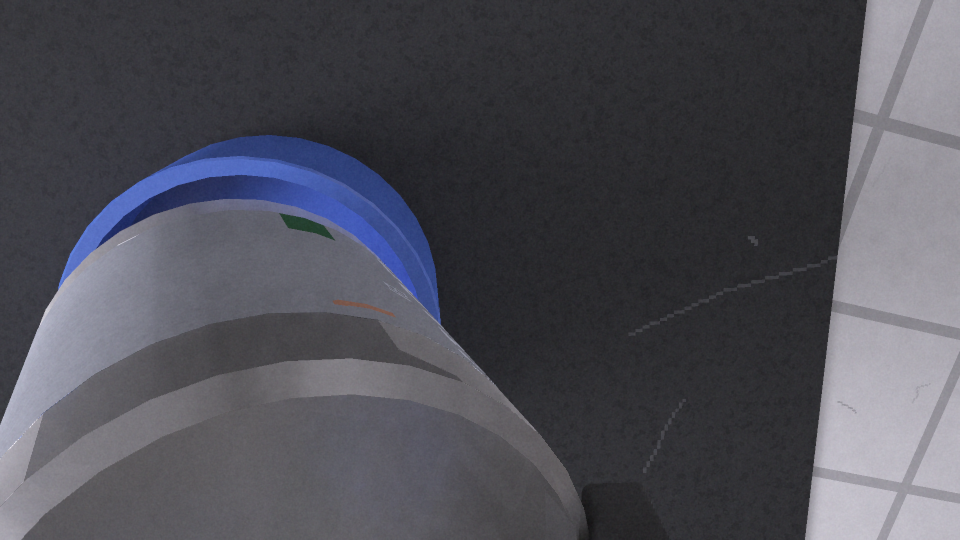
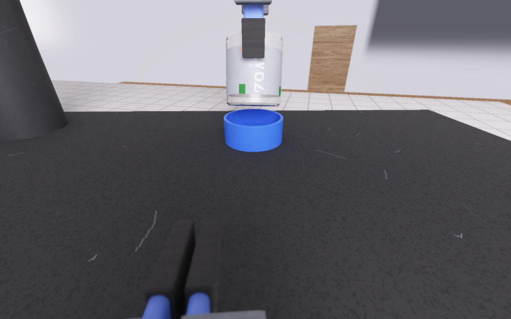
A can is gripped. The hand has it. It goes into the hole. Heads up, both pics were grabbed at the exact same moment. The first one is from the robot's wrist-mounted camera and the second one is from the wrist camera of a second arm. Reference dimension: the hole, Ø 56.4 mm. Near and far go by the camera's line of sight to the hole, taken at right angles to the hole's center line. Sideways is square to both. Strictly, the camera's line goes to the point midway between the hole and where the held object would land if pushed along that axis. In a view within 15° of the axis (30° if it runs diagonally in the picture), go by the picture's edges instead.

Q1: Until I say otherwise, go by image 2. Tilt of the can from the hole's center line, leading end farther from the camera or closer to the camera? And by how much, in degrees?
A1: Closer, 16.3°

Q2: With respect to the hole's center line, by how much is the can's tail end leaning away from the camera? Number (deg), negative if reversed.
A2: 16.3

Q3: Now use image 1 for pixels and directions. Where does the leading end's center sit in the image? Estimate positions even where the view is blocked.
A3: (238, 375)

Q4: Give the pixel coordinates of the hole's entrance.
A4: (252, 345)

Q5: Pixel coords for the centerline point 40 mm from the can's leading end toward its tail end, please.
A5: (271, 528)

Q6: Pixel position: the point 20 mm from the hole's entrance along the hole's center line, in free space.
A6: (225, 400)

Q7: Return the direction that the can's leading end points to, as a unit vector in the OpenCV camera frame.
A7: [-0.36, -0.29, 0.89]

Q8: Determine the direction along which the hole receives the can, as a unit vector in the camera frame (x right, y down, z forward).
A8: [-0.09, -0.29, 0.95]

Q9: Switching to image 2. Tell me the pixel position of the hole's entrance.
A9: (253, 116)

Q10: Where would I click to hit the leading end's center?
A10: (253, 105)

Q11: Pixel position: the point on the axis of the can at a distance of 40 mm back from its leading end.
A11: (254, 63)

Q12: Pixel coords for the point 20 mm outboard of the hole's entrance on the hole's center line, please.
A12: (253, 97)

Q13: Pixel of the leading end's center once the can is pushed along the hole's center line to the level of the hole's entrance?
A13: (253, 116)

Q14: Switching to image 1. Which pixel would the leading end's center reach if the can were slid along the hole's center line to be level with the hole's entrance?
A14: (252, 345)
